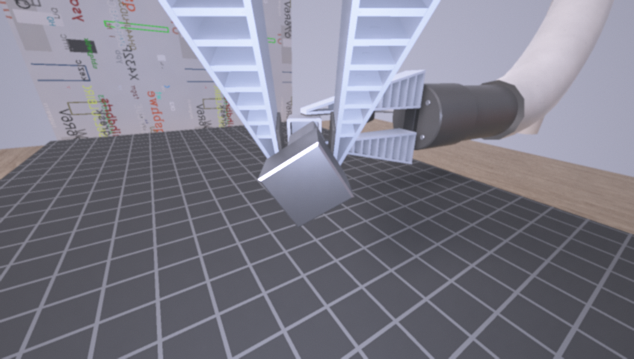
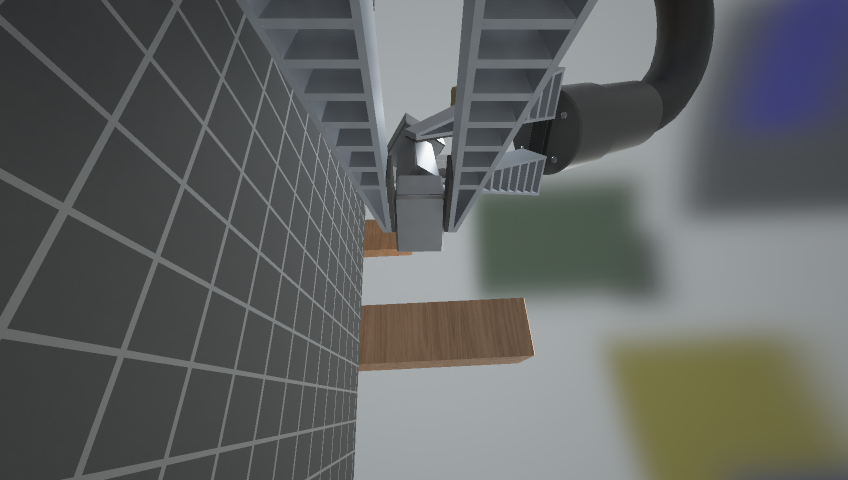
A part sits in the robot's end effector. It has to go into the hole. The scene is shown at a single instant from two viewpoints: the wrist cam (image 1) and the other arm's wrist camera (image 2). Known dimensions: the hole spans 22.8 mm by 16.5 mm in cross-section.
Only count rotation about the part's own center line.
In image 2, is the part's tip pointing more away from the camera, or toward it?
toward

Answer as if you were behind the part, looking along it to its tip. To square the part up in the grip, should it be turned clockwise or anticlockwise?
clockwise

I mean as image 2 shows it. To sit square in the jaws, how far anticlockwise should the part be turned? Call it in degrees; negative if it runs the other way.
32

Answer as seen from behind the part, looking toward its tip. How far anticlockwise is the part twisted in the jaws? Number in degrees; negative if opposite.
32

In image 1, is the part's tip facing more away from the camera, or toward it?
away

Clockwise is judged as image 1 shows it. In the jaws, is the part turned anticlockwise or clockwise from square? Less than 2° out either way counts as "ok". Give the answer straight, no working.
anticlockwise
